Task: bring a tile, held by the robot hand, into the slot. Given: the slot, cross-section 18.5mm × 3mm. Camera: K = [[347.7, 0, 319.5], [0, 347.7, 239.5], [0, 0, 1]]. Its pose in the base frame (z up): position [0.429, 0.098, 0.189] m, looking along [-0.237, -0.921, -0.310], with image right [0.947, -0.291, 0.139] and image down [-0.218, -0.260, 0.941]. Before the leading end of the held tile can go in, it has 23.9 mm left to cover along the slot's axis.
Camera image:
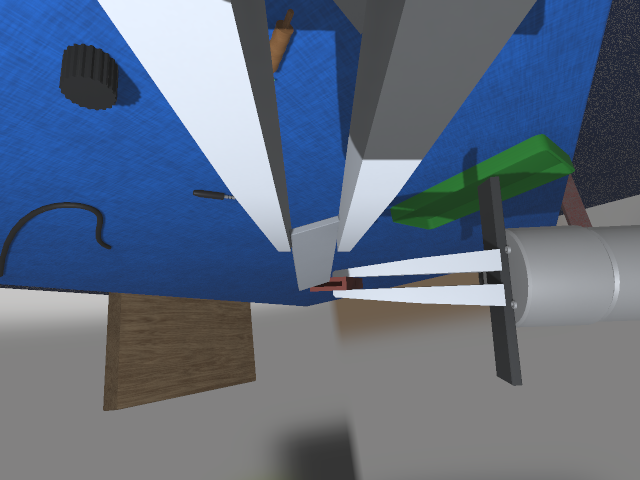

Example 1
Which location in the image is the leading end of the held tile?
(313, 284)

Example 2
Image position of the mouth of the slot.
(327, 284)

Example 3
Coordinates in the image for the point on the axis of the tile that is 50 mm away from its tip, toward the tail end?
(314, 255)

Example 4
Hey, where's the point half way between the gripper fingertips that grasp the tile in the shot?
(314, 240)

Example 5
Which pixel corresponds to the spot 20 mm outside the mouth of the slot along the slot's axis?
(319, 284)

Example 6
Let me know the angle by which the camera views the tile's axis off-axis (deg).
14°

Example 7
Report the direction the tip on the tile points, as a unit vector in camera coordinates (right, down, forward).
[-0.02, 0.36, 0.93]

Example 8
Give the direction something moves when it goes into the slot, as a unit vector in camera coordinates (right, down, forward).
[0.27, 0.12, 0.96]

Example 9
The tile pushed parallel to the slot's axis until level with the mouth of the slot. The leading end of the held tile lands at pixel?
(324, 284)

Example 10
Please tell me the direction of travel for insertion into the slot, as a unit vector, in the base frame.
[0.00, -0.99, -0.15]

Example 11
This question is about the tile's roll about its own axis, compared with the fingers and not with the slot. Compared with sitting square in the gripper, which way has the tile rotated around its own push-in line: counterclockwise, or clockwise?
It has rotated counterclockwise, by 18 degrees.

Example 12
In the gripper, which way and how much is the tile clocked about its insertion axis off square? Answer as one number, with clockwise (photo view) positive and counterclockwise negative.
-18°

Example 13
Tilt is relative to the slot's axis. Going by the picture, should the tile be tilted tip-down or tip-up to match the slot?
tip-up

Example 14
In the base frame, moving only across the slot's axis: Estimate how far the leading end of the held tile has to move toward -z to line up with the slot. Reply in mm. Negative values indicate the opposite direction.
0

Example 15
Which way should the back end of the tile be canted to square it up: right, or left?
It should be canted left.

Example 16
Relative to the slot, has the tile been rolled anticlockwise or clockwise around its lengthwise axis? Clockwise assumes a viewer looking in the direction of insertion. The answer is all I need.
Anticlockwise

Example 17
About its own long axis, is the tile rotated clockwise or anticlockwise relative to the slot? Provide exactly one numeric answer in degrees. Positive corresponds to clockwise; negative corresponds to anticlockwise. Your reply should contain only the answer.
-18

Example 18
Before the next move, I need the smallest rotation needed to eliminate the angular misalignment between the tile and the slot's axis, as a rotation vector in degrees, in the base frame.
[11, -3, 18]
